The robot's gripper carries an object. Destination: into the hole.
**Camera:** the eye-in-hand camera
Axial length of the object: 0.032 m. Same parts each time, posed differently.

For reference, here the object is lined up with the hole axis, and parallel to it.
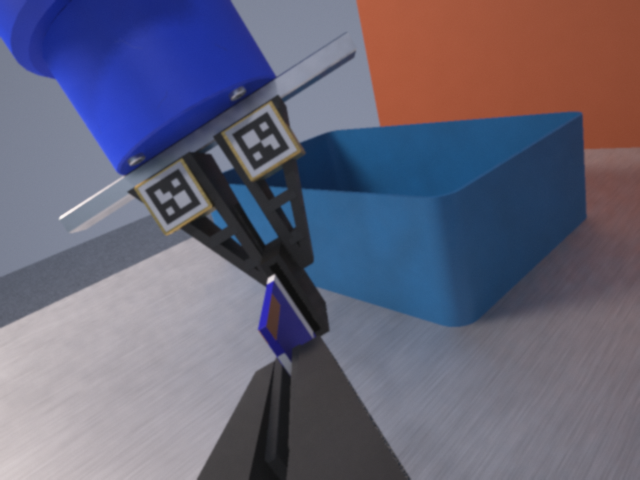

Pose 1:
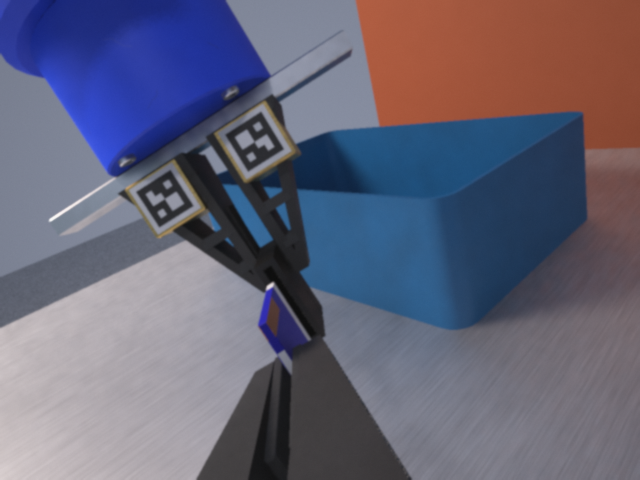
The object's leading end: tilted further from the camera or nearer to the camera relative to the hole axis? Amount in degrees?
further, 5.2°

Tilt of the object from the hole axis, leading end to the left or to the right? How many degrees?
left, 0.3°

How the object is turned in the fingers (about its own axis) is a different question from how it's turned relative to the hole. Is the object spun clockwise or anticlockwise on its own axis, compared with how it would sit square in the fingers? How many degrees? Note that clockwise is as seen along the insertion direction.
anticlockwise, 0.1°

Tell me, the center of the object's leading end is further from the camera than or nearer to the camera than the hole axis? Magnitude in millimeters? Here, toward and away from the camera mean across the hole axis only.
further, 2.4 mm

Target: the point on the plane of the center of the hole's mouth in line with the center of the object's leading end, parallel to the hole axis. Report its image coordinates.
(294,311)
